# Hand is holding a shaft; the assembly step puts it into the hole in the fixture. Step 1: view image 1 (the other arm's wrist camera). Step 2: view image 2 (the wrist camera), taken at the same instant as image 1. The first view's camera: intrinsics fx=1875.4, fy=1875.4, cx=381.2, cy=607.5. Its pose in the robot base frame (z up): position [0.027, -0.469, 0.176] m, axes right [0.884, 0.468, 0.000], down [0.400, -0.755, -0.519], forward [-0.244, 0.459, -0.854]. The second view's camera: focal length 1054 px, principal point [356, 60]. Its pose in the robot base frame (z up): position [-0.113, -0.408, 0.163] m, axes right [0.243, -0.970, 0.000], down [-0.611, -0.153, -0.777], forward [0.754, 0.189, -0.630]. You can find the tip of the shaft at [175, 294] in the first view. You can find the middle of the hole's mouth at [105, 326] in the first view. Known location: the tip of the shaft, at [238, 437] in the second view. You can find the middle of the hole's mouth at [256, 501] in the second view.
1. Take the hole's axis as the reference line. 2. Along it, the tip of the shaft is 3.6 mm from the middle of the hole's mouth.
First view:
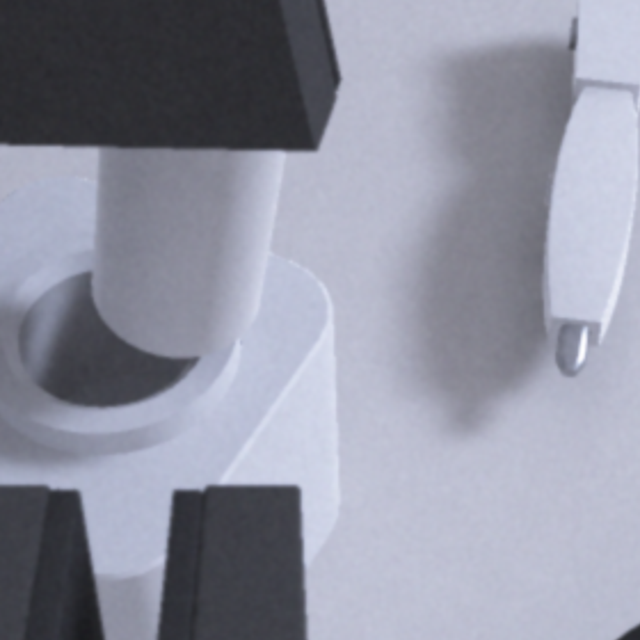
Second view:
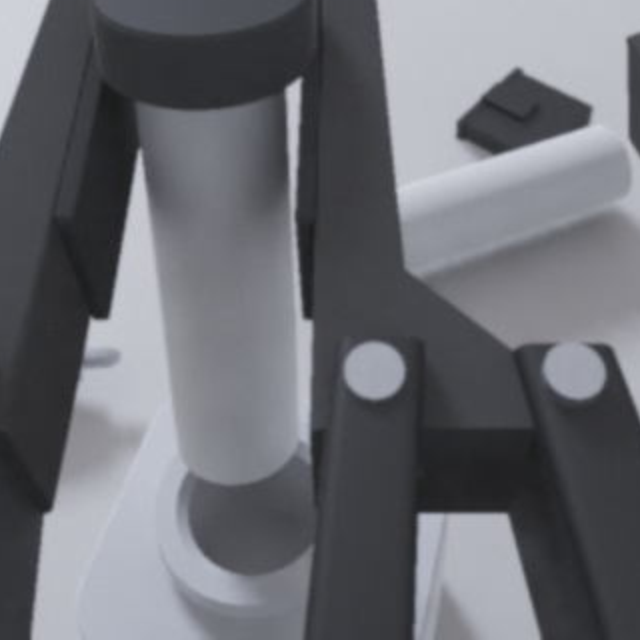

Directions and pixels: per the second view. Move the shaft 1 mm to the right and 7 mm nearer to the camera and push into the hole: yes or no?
No. Swing the shaft's back end 9.6 degrees nearer to the camera, pivoting on its tip. Then make that move, and push it straight in.
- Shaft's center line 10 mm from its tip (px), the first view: [183, 225]
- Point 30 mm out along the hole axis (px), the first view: [59, 89]
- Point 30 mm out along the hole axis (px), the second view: [239, 357]
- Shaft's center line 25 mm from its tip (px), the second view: [226, 287]
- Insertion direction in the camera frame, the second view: [0.00, 0.78, 0.63]
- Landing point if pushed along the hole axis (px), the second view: [240, 453]
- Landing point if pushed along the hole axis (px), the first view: [179, 320]
